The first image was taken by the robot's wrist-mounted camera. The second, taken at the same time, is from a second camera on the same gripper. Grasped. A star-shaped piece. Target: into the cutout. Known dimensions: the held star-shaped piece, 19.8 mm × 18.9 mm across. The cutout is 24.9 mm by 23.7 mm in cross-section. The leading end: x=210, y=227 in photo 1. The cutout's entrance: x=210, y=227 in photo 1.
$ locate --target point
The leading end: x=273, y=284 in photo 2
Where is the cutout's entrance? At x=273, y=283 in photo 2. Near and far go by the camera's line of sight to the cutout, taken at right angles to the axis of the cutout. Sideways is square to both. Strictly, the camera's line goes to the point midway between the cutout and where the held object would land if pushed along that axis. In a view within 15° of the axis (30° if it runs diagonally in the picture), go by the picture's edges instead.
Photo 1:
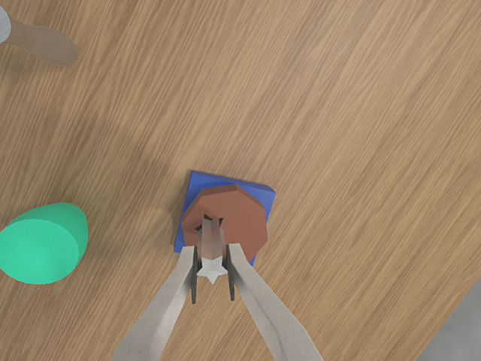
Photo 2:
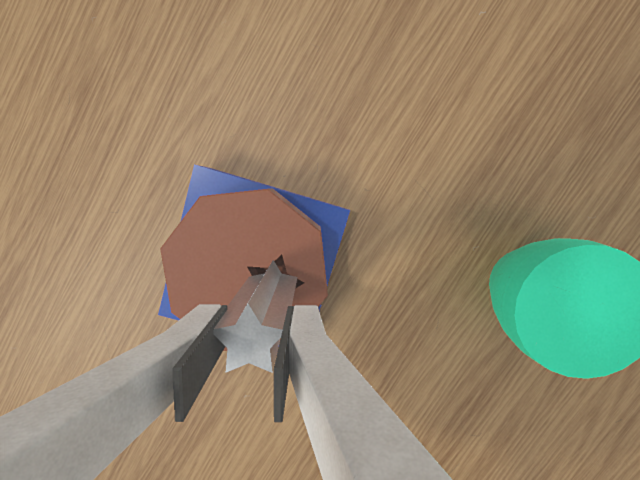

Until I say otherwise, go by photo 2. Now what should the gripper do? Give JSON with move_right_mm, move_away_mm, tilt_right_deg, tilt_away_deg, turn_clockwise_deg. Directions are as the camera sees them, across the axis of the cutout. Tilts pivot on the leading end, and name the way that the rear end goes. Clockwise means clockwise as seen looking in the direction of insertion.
{"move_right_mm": 0.0, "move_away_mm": -0.3, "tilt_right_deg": 0, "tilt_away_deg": 0, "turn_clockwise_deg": 16}
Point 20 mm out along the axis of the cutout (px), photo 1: x=211, y=239
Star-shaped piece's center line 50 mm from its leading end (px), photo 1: x=212, y=263
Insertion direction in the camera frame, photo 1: [-0.12, -0.27, 0.96]
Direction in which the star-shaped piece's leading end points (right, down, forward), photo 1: [-0.12, -0.27, 0.96]
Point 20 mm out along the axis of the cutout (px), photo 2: x=267, y=298
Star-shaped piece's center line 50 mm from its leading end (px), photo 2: x=252, y=332
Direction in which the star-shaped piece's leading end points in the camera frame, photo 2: [-0.01, -0.14, 0.99]
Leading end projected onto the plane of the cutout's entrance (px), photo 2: x=273, y=284
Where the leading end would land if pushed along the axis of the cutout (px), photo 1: x=210, y=227
